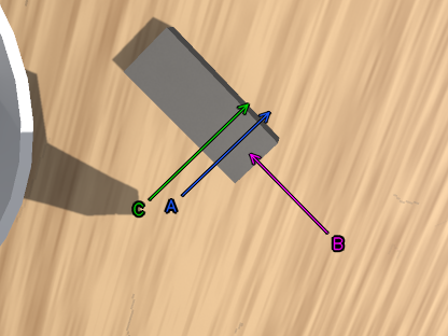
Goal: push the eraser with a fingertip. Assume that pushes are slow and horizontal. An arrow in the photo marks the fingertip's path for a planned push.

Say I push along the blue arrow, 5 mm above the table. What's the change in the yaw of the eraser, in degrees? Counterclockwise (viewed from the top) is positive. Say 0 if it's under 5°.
51
